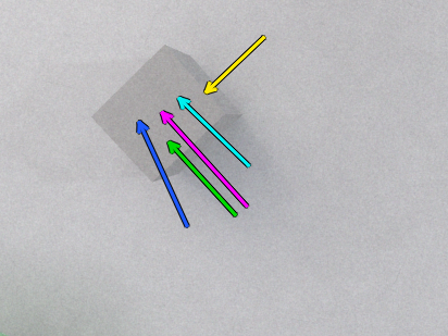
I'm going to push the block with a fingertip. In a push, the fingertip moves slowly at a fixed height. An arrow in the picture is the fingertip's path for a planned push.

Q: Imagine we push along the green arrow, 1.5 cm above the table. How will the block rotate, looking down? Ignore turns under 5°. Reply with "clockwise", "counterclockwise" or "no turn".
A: clockwise
